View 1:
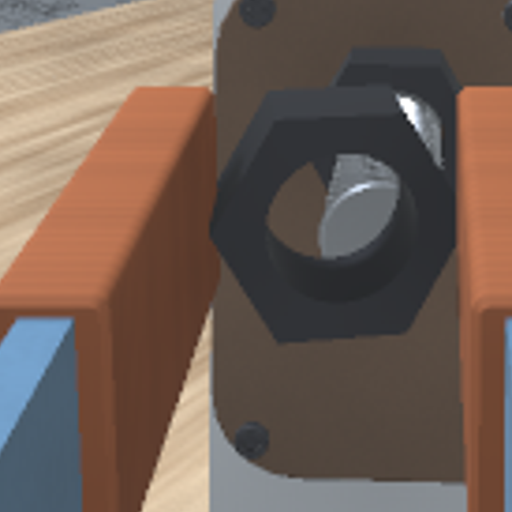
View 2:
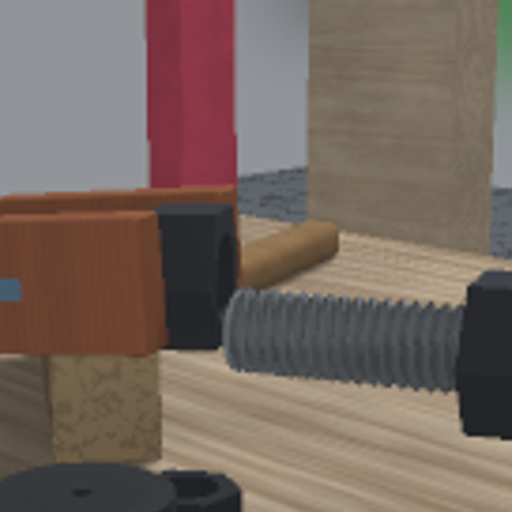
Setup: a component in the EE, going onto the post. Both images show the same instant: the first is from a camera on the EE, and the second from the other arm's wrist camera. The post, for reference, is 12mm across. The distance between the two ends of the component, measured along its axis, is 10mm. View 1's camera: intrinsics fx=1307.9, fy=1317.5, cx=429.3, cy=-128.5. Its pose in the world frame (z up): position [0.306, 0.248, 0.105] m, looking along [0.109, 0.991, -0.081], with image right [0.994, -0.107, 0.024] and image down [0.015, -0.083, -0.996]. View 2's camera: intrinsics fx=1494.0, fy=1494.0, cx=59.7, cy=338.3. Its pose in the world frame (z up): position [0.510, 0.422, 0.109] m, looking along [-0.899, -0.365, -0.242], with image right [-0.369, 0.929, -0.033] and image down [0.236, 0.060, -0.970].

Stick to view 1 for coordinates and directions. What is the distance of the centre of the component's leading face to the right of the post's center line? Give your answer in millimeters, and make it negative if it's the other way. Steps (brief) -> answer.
Leading end at (329, 189), post at (379, 242)
Gap along the axis ≈ 3.6 mm
Pushed straight on, it lands at (332, 177)
Its miss has a component of 58.5 px to the left
Scale that way ≈ 10.5 px/mm
Offset = 58.5 / 10.5 = 5.6 mm
Answer: -5.6

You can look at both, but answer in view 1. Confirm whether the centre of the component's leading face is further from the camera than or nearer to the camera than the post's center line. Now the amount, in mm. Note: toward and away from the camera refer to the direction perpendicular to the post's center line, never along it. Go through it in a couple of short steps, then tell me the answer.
View 1: leading end at (329, 189), post at (379, 242)
View 2: leading end at (225, 277), post at (237, 329)
Let g be the gap along the axis, d the offset away from view 1's camera, and s the offset to the right in view 1
s ≈ -5.6 mm
In view 1 it looks -4.1 mm out along the axis: 0.35 g + 0.93 d + 0.06 s = -4.1
In view 2 it looks 2.4 mm out along the axis: 0.93 g - 0.15 d + 0.33 s = 2.4
Solving: g = 3.7 mm, d = -5.4 mm
Answer: nearer, 5.4 mm

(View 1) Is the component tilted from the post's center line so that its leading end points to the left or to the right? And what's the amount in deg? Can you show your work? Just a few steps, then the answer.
Leading end at (329, 189)
10 mm back along its center line: (342, 227)
If it were straight, that would be at (319, 227)
The difference has a component of 22.1 px to the right
At about 11.8 px/mm, that's 22.1 / 11.8 = 1.9 mm
Its tail end leans asin(1.9 / 10) = 11° that way, so its leading end points to the left
Answer: left, 11 degrees
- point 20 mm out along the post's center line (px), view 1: (368, 333)
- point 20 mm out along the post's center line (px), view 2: (107, 318)
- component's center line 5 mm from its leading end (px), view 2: (190, 276)
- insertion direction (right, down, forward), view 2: [0.88, 0.09, -0.47]
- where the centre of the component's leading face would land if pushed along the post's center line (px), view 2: (249, 279)
